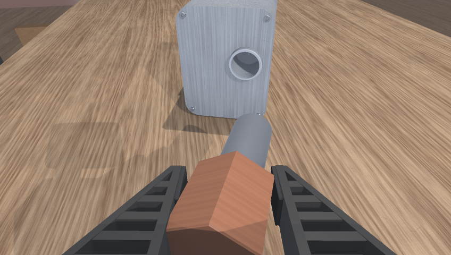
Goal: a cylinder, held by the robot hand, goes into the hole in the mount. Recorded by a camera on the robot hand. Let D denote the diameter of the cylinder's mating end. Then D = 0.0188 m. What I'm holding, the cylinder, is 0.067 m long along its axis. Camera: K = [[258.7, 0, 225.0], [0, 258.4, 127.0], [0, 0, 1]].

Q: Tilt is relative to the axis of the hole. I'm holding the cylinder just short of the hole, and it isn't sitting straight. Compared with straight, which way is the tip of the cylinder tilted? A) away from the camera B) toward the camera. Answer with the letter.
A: A
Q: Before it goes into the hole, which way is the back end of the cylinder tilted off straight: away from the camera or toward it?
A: The back end is tilted 5° toward the camera.
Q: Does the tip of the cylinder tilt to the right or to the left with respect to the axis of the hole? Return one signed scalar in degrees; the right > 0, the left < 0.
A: +6
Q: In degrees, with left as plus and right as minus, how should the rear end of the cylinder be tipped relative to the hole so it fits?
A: -6°
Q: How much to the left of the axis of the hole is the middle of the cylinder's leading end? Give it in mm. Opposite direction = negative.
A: -11
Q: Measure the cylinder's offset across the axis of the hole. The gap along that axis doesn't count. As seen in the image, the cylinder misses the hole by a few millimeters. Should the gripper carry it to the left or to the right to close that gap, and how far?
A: To the left, 11 mm
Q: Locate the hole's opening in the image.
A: [245, 65]
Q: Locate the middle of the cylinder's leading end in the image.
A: [252, 130]
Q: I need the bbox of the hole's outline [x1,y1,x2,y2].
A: [231, 51, 259, 78]
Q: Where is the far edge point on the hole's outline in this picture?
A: [242, 78]
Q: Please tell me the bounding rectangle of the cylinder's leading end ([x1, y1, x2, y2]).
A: [233, 113, 272, 145]
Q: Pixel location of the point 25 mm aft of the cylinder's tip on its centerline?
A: [241, 163]
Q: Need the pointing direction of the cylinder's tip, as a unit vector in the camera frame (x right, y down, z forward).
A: [0.26, -0.53, 0.81]
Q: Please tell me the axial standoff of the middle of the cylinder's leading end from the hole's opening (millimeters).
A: 65
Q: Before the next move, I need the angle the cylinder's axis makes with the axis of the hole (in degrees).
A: 8
